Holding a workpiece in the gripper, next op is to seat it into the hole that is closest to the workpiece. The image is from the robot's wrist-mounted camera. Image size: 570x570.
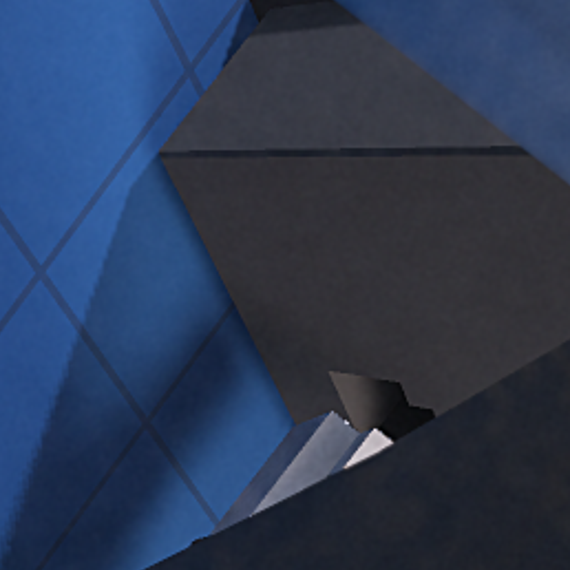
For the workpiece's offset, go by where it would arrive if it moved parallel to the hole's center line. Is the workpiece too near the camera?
Yes
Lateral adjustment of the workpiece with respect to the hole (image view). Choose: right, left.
Left
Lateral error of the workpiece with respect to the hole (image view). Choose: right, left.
Right
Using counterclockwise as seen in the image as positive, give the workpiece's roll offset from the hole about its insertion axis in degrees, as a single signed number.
36.1
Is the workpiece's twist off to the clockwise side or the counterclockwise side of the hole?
counterclockwise
